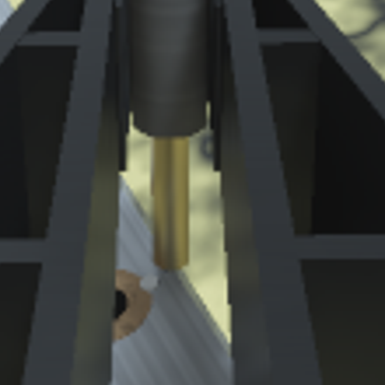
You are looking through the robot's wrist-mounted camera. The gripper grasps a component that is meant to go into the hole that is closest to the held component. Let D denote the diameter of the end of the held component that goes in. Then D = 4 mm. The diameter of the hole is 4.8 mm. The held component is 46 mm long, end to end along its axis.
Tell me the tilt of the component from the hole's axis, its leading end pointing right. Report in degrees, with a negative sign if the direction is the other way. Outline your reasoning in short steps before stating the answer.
Leading end at (171, 263)
30 mm back along its center line: (168, 11)
If it were straight, that would be at (112, 55)
The difference has a component of 69.9 px right
At about 10.51 px/mm, that's 69.9 / 10.51 = 6.7 mm
Its top leans asin(6.7 / 30) = 13° that way, so its leading end points left
Answer: -13
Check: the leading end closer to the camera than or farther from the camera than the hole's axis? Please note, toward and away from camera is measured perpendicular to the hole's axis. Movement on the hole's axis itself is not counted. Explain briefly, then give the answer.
Leading end at (171, 263), hole at (106, 305)
Gap along the axis ≈ 0.6 mm
Pushed straight in, it lands at (172, 267)
Its miss has a component of 16.1 px farther from the camera
Scale that way ≈ 7.07 px/mm
Offset = 16.1 / 7.07 = 2.3 mm
Answer: Farther
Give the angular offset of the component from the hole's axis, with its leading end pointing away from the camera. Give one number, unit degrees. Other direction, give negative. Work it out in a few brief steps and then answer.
If it were straight, the component would be seen about 42° from end-on
It's seen about 54° from end-on
Its top leans 54 - 42 = 12° farther from the camera, so its leading end points closer to the camera
Answer: -12
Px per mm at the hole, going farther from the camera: 7.2
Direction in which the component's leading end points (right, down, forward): [0.00, 0.88, 0.47]
